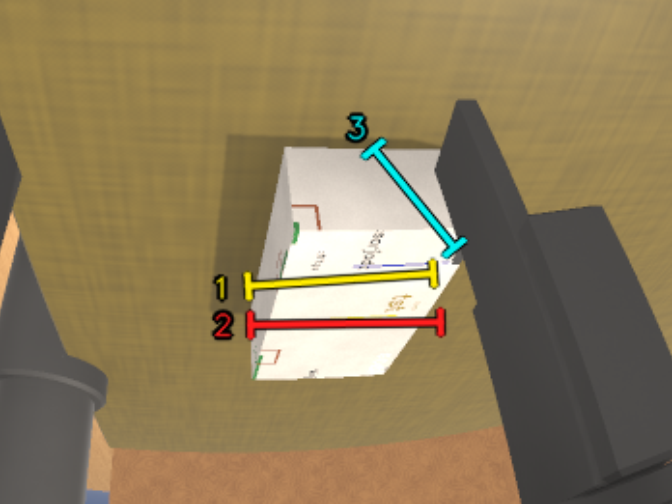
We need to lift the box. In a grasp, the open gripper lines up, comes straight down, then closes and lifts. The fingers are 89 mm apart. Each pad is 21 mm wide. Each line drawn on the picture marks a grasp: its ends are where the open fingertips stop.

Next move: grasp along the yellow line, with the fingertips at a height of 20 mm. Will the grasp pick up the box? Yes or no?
Yes
